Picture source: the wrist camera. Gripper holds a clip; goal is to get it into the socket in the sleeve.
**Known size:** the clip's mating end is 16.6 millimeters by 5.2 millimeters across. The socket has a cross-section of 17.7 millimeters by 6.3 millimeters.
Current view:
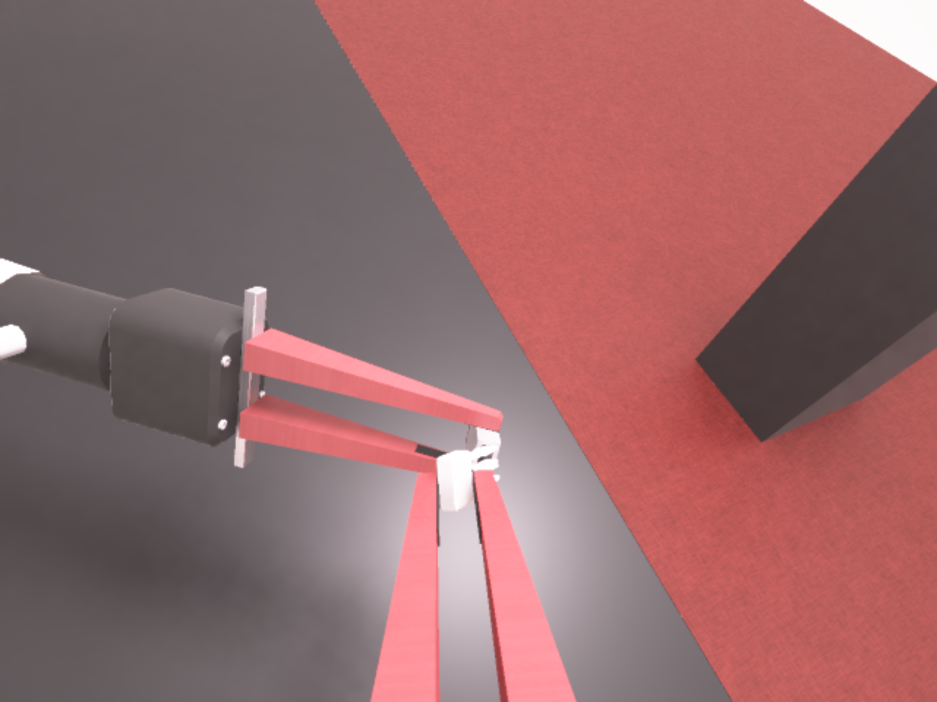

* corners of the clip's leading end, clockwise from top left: (486, 446), (497, 445), (499, 479), (488, 479)
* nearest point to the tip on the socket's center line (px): (484, 466)
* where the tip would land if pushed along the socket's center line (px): (492, 457)
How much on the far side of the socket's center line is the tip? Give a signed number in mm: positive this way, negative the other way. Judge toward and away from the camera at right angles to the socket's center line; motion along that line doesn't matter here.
-1.6
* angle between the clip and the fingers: 33 degrees
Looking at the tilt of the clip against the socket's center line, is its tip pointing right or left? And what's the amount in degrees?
right, 24 degrees
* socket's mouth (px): (484, 461)
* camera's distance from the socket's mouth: 24.9 cm
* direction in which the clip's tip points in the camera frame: [0.43, 0.01, 0.91]
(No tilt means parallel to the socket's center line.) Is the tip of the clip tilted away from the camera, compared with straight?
Yes
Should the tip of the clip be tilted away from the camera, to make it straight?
No
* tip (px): (492, 462)
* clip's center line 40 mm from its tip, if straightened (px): (502, 521)
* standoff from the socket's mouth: 4.2 mm
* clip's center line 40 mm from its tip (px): (453, 481)
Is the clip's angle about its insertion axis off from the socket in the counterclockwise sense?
Yes.
